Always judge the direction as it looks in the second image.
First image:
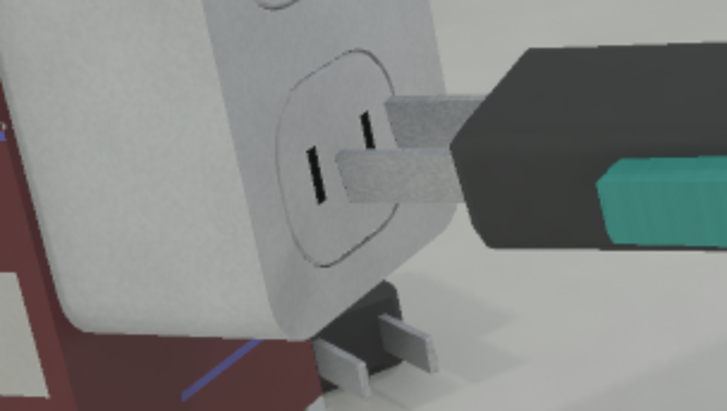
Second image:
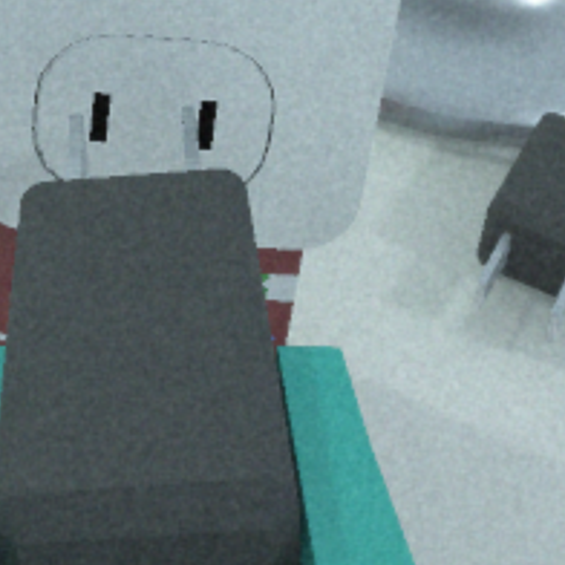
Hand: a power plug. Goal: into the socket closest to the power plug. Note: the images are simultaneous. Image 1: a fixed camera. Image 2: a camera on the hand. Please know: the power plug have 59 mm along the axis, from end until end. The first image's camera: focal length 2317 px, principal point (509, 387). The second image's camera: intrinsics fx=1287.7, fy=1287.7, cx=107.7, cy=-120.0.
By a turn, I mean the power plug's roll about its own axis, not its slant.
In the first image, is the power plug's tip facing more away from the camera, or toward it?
Away

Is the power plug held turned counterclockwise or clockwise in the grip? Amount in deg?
Counterclockwise, 5°
